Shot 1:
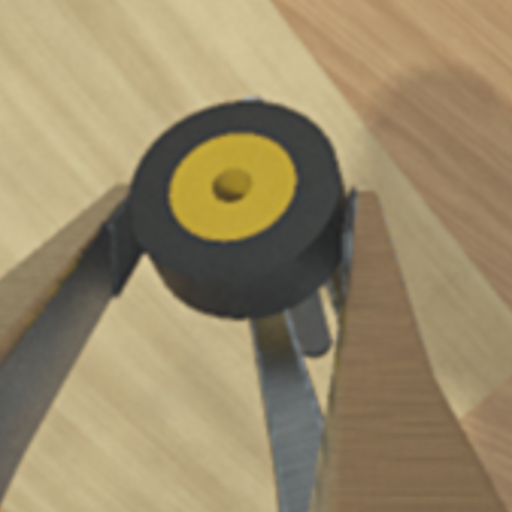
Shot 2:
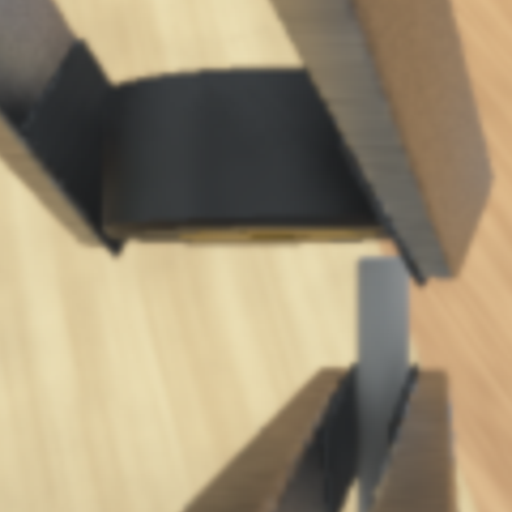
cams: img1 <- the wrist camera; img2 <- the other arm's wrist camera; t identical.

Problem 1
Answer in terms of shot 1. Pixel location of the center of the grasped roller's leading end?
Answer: (250, 231)

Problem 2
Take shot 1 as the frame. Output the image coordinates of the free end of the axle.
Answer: (250, 106)

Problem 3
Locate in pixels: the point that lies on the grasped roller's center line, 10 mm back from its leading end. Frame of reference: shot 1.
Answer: (236, 197)

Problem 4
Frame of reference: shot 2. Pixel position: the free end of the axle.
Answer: (383, 257)

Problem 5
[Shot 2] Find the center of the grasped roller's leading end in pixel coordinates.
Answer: (277, 236)

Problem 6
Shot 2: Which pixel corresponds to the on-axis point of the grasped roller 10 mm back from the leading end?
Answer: (276, 131)

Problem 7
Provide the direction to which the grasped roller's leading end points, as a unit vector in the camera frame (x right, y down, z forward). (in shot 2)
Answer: [0.03, 0.99, -0.11]

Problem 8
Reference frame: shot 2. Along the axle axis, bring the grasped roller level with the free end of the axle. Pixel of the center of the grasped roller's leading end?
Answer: (277, 261)

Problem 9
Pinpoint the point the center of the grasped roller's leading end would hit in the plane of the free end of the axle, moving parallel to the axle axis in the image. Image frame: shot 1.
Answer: (253, 238)

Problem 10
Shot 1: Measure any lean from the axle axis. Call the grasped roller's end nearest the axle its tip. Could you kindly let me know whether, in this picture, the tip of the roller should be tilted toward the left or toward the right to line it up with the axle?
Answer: The tip should be tilted toward the left.

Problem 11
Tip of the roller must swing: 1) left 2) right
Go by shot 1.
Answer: 1

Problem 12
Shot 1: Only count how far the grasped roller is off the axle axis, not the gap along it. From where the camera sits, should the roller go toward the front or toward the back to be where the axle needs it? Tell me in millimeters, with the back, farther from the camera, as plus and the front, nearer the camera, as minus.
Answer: +26 mm

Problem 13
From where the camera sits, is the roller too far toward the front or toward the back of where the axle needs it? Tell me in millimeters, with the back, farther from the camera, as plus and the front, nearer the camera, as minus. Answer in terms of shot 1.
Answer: -26 mm

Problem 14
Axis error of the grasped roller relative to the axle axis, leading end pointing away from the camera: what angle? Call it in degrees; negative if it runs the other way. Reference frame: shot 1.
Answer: -3

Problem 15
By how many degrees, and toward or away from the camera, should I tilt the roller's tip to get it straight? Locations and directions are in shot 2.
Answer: 4 degrees, away from the camera.

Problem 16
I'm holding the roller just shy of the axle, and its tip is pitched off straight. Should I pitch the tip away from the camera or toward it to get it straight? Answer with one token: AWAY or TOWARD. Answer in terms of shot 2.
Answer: AWAY

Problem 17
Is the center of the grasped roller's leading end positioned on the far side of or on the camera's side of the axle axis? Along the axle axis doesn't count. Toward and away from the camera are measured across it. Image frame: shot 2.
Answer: Camera's side
